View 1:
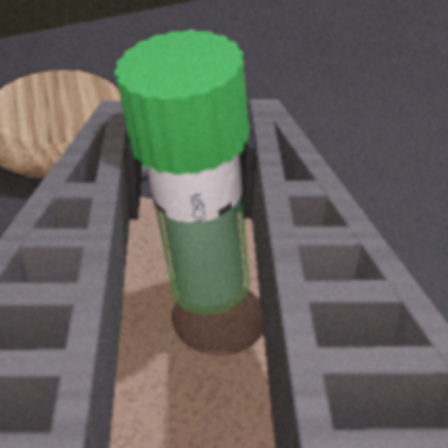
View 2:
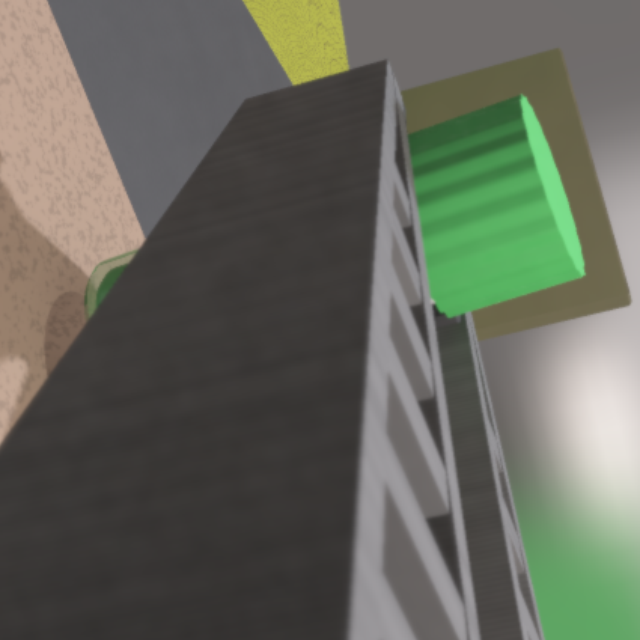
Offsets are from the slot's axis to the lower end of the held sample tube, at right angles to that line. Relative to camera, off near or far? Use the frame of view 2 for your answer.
Far
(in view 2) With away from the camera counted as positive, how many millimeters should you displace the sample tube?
-2.5 mm
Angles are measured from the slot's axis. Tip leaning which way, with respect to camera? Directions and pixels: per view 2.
Away from the camera.
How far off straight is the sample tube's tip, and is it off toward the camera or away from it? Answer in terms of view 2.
5°, away from the camera
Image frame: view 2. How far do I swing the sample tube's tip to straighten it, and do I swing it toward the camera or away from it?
5°, toward the camera
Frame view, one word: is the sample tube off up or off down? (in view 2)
up
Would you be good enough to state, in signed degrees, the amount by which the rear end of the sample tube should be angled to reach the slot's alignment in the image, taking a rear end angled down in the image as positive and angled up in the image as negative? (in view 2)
+4°
